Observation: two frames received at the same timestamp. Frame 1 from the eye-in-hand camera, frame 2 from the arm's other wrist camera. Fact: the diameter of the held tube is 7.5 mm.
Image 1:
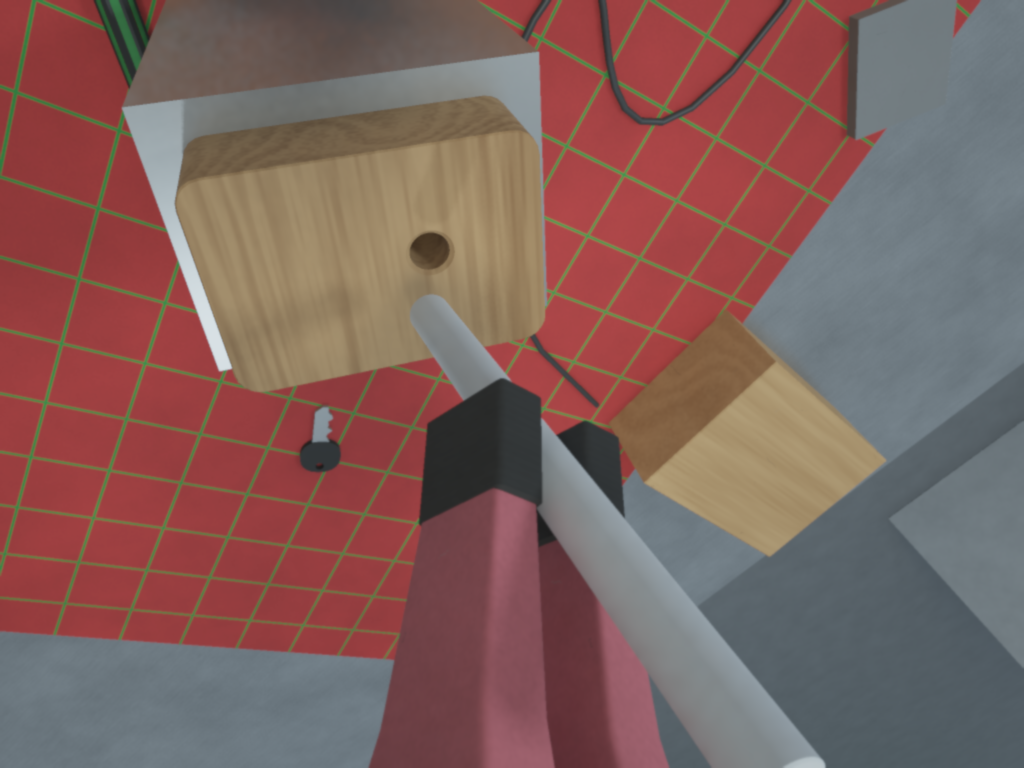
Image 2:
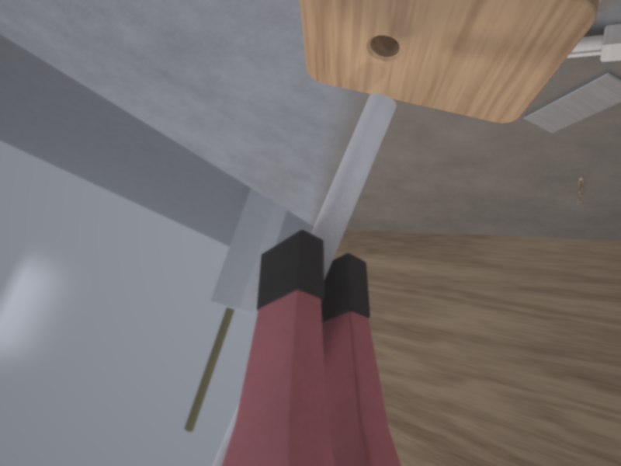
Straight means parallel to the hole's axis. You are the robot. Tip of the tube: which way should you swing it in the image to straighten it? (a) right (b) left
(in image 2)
b
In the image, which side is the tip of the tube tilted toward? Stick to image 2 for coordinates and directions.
Right
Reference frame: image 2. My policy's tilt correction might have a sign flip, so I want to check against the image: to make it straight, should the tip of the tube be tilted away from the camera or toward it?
The tip should be tilted away from the camera.
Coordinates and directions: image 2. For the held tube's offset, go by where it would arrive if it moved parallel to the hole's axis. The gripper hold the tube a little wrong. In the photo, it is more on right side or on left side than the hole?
Right side
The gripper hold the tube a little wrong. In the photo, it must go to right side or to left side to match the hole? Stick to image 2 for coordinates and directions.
Left side
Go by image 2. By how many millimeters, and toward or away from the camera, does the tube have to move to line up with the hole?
2.9 mm away from the camera.
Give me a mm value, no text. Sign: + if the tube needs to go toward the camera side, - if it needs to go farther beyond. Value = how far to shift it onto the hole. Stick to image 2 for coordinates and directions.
-2.9
